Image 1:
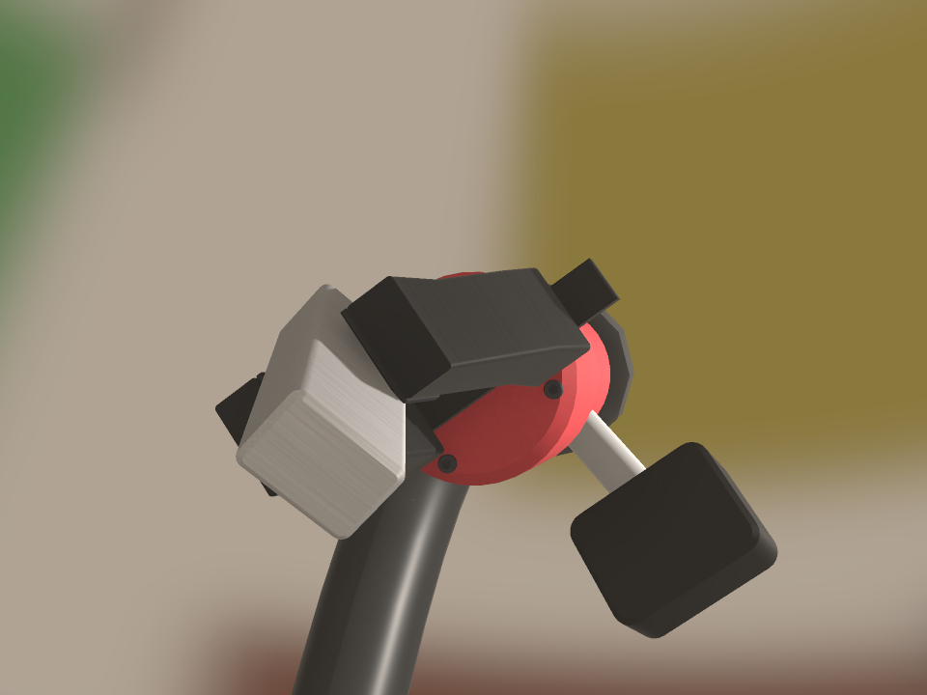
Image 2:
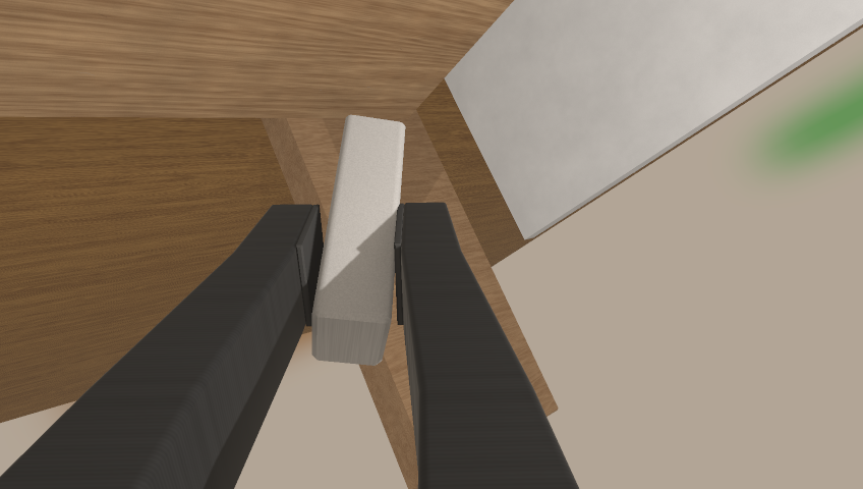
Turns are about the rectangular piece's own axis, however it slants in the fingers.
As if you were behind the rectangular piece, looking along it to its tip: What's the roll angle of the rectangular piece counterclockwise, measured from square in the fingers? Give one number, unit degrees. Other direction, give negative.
-10
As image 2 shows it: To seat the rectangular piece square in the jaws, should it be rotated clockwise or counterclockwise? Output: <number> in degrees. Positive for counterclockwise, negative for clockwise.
10
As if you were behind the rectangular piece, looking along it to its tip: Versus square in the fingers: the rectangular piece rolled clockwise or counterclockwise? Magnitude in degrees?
Clockwise, 10°
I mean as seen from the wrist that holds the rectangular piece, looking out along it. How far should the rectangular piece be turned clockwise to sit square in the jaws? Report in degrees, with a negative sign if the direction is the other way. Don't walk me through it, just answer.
-10
